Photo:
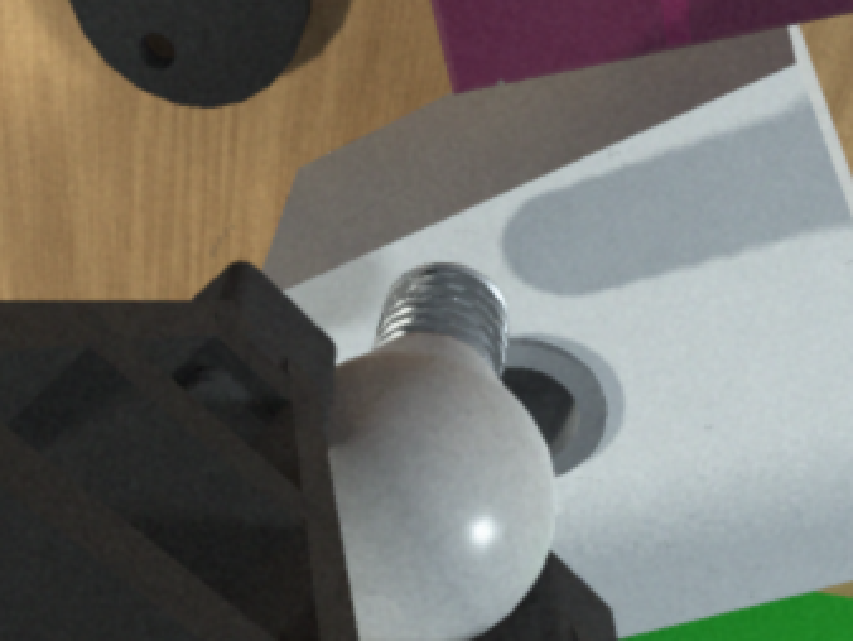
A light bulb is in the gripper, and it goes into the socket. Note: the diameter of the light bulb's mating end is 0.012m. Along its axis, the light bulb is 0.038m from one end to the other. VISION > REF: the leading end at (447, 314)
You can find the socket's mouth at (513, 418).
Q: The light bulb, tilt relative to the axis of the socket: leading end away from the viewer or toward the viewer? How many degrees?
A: Away, 2°
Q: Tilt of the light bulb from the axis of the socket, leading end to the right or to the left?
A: Right
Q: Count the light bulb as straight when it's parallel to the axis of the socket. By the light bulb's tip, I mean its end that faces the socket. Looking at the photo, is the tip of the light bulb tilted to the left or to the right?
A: To the right.
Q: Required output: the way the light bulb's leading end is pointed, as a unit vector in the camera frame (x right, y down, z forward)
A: [0.17, -0.68, 0.72]
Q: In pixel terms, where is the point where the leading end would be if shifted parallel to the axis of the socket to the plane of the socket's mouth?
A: (451, 284)
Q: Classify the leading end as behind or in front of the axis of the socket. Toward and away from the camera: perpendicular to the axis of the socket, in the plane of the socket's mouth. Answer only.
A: In front
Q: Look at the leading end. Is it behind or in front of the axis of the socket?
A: In front
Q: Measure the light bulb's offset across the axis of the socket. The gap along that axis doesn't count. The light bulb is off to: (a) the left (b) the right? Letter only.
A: a
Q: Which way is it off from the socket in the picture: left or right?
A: Left
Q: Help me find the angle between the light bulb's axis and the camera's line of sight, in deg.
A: 34°
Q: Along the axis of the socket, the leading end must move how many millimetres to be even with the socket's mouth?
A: 4.8 mm
